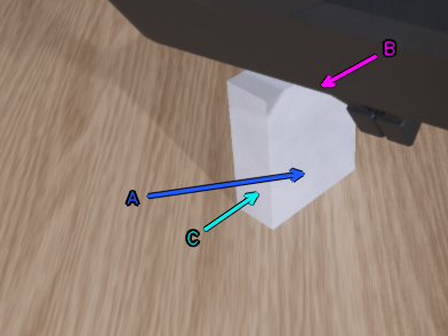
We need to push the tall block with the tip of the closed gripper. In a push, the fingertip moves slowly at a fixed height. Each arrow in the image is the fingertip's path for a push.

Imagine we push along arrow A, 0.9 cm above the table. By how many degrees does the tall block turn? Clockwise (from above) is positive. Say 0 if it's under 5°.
-36
